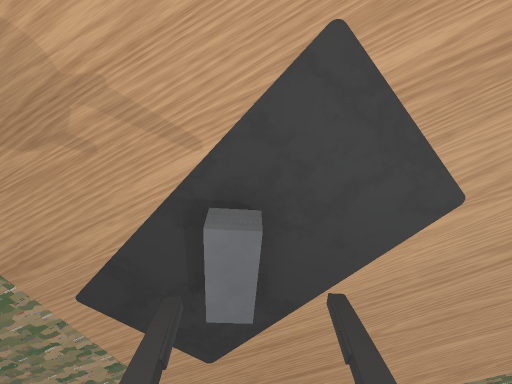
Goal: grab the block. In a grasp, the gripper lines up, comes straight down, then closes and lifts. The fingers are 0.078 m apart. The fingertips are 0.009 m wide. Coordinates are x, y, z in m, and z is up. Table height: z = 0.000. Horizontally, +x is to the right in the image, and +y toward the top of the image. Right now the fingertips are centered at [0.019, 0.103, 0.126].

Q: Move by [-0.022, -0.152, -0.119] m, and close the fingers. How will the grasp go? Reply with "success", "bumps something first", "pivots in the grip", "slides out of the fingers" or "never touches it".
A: success

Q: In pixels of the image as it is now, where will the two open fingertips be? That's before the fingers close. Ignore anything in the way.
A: [205, 300] and [267, 298]

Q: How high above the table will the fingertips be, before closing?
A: 0.006 m
